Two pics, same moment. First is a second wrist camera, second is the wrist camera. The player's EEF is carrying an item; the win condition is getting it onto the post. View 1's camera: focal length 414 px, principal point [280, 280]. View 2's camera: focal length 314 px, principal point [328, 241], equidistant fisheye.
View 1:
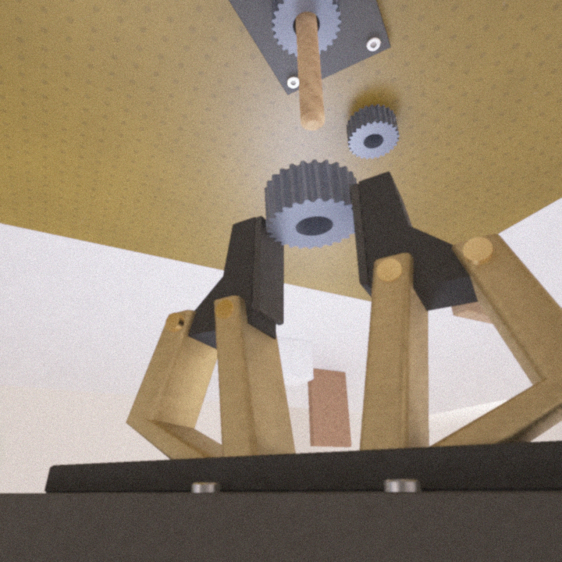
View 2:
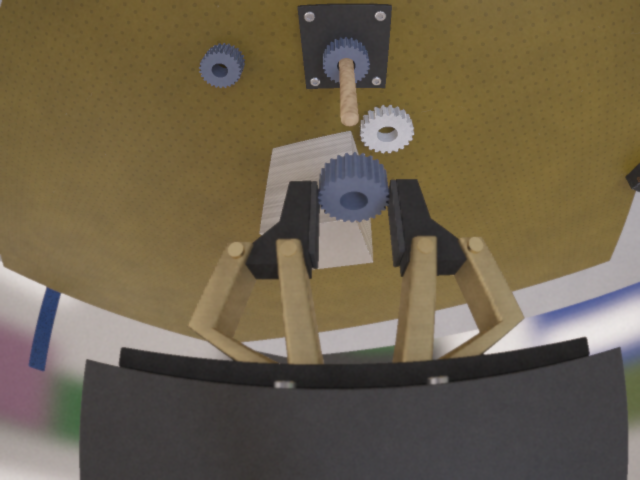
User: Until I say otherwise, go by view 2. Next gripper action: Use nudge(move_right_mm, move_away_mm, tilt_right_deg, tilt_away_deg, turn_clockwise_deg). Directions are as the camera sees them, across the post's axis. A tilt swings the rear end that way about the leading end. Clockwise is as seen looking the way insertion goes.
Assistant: nudge(-0.1, -3.9, 1, 4, 0)
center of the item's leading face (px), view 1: [310, 189]
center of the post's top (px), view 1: [312, 125]
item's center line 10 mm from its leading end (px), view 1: [314, 223]
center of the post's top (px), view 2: [349, 122]
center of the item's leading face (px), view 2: [353, 177]
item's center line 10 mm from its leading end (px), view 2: [353, 199]
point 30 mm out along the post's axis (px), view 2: [352, 179]
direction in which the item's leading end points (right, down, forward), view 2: [0.03, -0.83, 0.55]
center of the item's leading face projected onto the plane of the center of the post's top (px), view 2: [350, 129]
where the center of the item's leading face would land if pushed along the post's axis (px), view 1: [306, 116]
